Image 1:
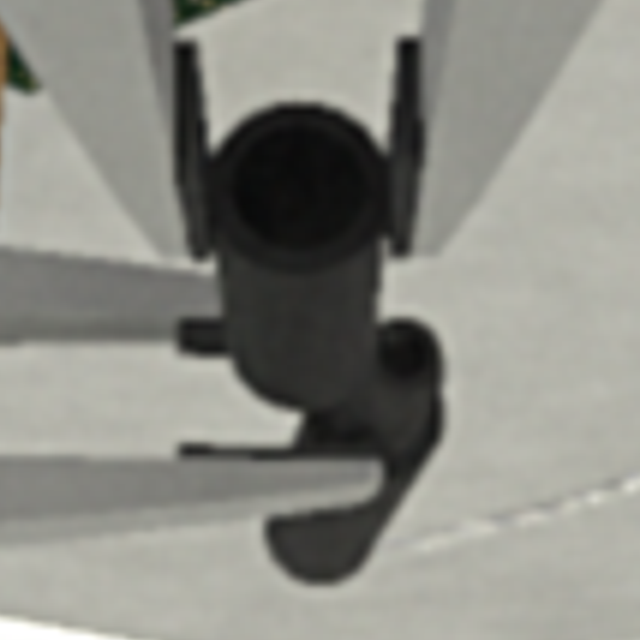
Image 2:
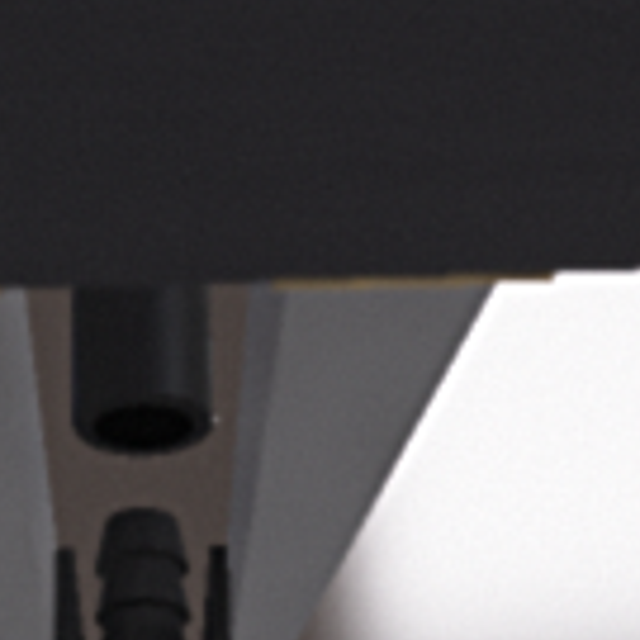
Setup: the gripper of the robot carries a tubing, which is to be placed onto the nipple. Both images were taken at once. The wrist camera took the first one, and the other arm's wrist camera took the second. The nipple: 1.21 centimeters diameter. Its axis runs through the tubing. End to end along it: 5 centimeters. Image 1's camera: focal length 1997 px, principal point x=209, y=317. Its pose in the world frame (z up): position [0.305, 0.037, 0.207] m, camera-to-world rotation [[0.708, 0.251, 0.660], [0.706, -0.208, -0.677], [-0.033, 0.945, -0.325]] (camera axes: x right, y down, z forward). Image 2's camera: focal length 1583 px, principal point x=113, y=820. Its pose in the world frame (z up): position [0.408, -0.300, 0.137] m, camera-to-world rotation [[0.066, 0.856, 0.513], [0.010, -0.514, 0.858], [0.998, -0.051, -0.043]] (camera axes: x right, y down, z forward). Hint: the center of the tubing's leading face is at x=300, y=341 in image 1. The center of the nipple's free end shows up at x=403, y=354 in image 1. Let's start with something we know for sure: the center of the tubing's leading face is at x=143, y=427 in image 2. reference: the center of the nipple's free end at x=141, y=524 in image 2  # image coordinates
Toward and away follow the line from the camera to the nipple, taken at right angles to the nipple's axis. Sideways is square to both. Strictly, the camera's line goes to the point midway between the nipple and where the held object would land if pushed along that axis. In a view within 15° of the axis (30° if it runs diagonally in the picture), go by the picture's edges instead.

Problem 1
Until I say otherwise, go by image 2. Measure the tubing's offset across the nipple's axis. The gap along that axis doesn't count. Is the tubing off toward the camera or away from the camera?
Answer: toward the camera
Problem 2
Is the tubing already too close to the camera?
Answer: Yes
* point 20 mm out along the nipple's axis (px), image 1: x=428, y=303
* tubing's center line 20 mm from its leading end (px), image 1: x=300, y=287
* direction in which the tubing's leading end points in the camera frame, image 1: [0.05, 0.30, 0.95]
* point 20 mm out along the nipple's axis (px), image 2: x=138, y=386
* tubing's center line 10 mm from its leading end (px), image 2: x=142, y=351
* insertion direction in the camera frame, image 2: [0.01, 0.96, -0.28]
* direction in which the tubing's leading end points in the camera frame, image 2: [0.01, 0.98, -0.20]
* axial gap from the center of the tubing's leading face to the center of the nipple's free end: 0.0063 m
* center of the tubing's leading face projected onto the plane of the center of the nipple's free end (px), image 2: x=144, y=474
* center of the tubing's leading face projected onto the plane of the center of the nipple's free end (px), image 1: x=296, y=356
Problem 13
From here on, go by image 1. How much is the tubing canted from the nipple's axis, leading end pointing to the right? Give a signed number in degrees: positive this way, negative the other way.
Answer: 5
